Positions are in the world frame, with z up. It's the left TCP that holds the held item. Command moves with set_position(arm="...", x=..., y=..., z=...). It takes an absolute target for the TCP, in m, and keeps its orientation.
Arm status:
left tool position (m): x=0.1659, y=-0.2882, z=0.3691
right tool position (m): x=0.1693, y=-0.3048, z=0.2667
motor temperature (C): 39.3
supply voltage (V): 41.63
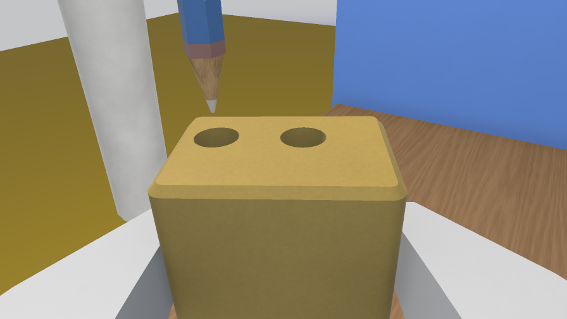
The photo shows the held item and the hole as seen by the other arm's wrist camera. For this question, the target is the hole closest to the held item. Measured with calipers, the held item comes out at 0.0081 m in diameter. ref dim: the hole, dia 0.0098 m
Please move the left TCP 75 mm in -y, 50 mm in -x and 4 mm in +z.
set_position(arm="left", x=0.1159, y=-0.3632, z=0.3731)

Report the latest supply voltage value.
41.63 V
